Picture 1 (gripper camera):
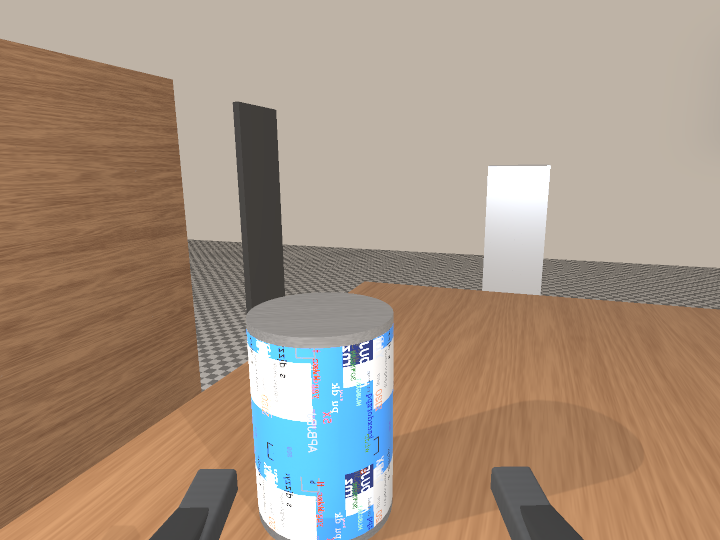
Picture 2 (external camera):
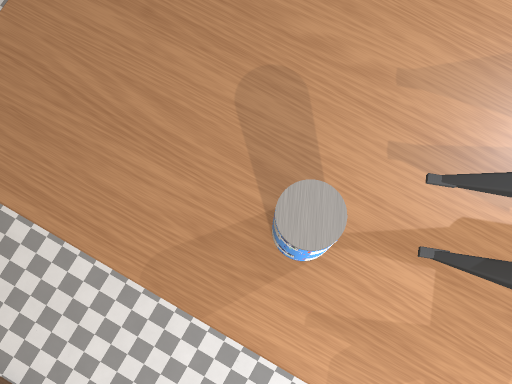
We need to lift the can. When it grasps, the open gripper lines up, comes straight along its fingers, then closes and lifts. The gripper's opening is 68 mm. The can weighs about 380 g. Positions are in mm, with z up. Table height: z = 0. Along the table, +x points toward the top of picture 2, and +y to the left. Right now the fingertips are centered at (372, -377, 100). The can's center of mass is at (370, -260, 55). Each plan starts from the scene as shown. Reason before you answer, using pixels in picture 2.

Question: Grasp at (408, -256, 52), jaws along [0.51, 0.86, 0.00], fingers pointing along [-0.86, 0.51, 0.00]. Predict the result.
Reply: Open fingertips: (276, 175) and (328, 205)
Their height above the table: 52 mm
Way in: a finger hits the can at (330, 203).
Answer: A finger hits the can on the way in.

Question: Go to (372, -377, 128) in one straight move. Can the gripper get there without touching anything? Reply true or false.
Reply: Path of the gripper's tip: (422, 214) to (430, 209)
Height above the table: 100 mm to 128 mm
Nothing is in the way.
Answer: true
